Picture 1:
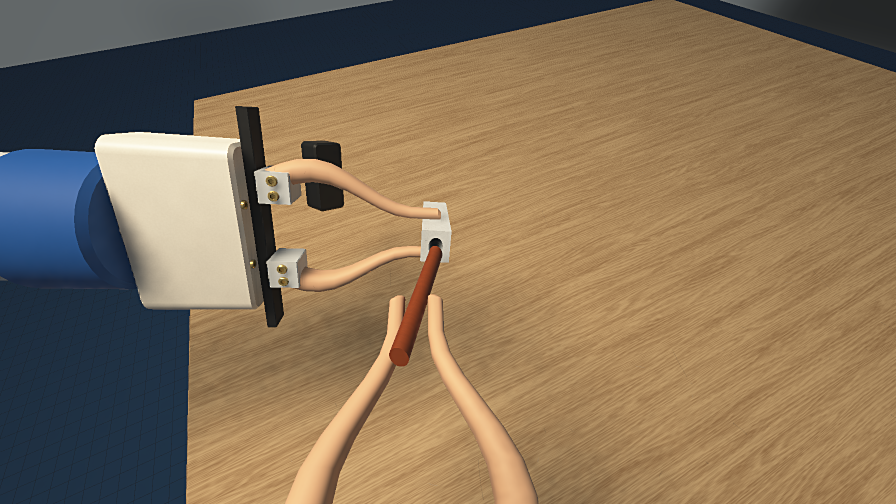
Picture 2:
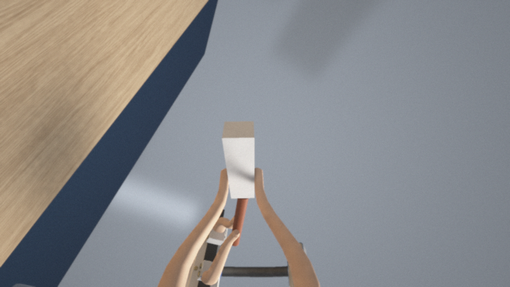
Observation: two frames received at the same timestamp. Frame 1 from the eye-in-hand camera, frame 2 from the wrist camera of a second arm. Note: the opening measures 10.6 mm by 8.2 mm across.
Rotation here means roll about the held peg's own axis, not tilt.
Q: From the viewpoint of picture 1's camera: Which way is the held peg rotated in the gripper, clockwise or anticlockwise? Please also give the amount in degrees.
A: 3.4 degrees anticlockwise
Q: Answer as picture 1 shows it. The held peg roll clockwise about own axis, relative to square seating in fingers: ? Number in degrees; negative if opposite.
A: -3.4
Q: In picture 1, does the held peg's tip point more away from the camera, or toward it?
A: Away
